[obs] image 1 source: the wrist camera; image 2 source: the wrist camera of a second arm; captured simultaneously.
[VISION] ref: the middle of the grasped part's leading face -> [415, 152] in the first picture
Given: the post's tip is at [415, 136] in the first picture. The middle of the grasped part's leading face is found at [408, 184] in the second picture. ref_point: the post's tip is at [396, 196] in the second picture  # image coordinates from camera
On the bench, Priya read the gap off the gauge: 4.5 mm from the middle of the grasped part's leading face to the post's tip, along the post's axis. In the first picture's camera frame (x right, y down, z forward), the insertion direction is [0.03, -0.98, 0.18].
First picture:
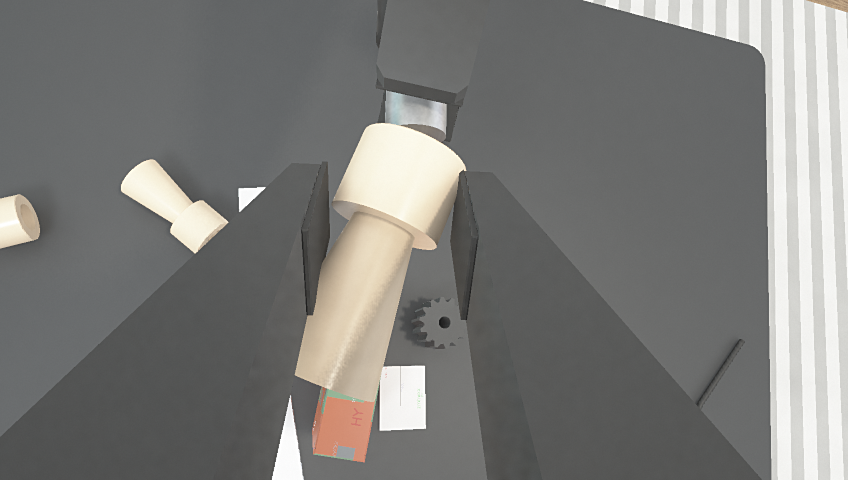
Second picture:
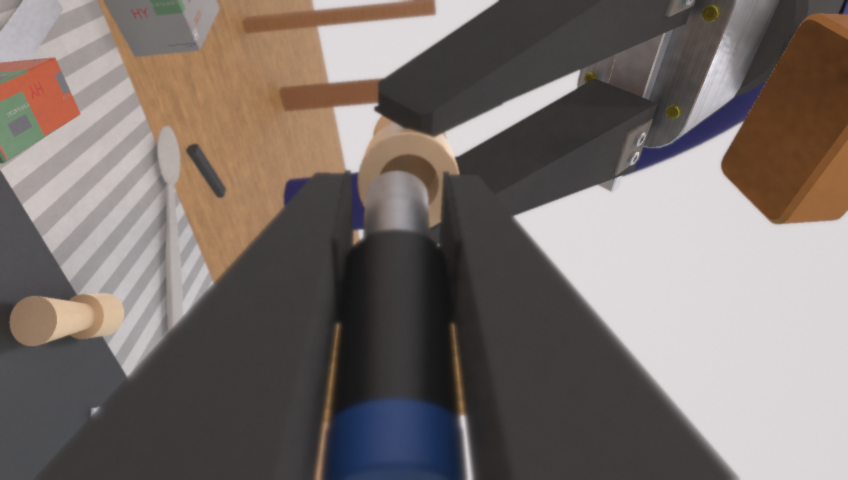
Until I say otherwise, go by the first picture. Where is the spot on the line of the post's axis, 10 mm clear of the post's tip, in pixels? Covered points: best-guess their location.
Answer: [413, 182]

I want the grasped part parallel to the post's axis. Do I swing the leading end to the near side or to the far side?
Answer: near side

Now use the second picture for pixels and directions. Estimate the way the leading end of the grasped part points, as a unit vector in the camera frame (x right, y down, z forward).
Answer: [0.02, 0.37, -0.93]

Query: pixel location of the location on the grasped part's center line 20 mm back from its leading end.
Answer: [409, 162]

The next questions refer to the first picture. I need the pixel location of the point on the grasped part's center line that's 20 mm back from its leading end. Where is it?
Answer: [377, 242]

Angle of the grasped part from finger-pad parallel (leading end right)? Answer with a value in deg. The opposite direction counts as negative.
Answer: 20.2

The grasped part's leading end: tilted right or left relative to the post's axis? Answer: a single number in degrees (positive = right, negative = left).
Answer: 20.1

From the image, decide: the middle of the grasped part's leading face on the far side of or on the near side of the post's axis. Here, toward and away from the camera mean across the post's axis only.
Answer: near side

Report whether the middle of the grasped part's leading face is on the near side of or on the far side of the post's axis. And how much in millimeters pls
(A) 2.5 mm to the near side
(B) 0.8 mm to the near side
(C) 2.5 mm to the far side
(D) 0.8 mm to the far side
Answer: A

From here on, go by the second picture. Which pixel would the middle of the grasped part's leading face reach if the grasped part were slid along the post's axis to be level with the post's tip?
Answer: [408, 196]

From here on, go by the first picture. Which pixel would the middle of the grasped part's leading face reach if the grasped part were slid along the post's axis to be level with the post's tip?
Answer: [416, 131]

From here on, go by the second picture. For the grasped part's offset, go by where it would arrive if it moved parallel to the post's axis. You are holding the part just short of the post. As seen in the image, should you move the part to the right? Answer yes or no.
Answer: No

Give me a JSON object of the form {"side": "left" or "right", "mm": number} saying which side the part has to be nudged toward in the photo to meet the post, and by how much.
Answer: {"side": "left", "mm": 2.5}
